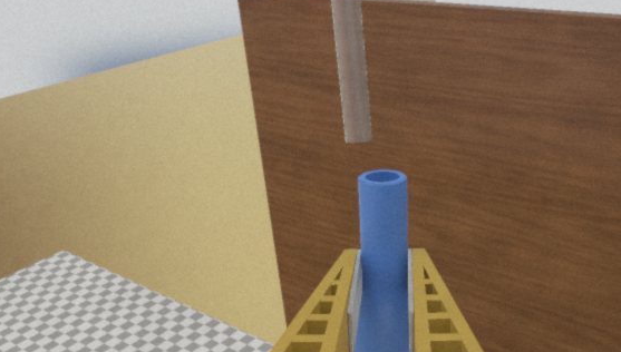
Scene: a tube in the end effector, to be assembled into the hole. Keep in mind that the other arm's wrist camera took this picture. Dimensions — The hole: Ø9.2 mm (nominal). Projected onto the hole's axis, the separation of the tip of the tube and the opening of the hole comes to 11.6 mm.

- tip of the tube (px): [359, 140]
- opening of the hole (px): [382, 176]
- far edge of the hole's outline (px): [382, 171]
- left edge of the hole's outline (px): [365, 177]
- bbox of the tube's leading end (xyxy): [345, 138, 372, 142]
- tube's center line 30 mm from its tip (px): [346, 12]
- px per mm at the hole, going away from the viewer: 1.1
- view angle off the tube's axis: 82.6°
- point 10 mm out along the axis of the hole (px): [381, 139]
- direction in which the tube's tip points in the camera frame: [0.08, 0.95, 0.30]
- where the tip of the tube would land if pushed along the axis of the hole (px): [360, 185]
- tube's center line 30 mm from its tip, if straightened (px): [353, 12]
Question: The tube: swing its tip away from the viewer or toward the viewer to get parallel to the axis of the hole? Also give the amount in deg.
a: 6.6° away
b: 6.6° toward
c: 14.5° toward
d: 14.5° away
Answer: a
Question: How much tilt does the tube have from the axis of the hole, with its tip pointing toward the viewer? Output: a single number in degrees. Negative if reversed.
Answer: 6.6
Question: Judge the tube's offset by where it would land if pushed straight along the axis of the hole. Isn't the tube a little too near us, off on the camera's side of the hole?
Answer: Yes
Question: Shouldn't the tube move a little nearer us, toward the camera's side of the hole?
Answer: No
